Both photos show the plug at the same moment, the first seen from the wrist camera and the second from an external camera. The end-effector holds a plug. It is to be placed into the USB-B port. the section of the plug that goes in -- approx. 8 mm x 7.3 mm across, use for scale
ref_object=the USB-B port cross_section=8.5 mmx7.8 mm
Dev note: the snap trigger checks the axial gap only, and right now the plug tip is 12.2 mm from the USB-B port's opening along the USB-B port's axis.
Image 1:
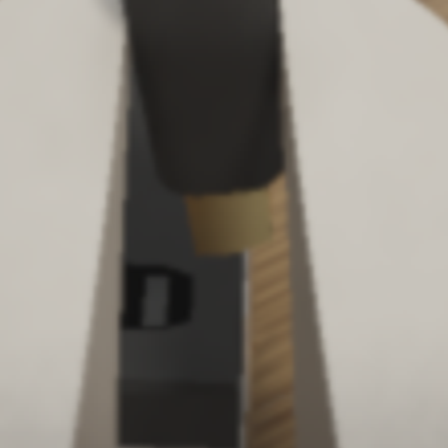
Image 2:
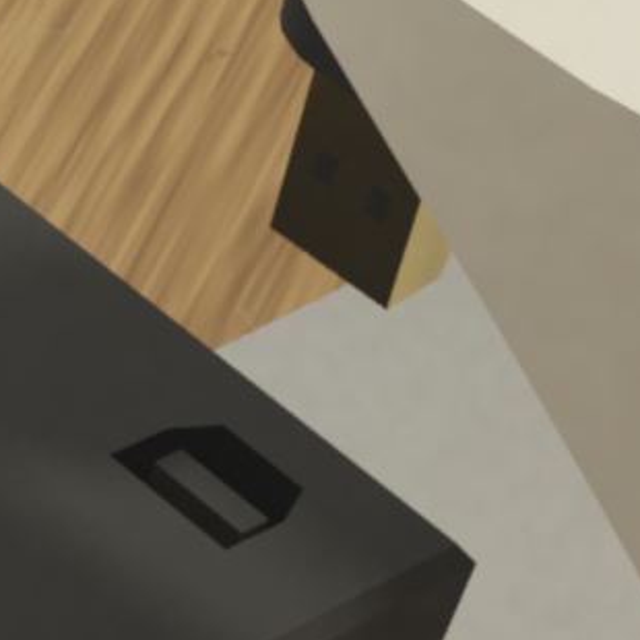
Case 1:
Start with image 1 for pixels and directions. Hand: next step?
Tilt the plug's back end 6° to the right, pivoting on its tip. Roll it 2° clockwise, as seen from its back end. Move the plug 8.0 mm to the left. Then push it straight in.
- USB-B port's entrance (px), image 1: (155, 296)
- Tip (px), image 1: (234, 222)
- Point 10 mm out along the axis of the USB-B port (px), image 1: (152, 239)
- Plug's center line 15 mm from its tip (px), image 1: (218, 116)
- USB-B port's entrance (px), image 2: (215, 479)
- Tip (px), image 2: (370, 245)
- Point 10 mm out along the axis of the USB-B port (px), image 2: (271, 329)
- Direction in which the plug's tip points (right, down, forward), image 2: [-0.16, 0.72, 0.67]
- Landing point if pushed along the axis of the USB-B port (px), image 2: (301, 425)
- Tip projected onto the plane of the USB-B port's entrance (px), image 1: (232, 293)
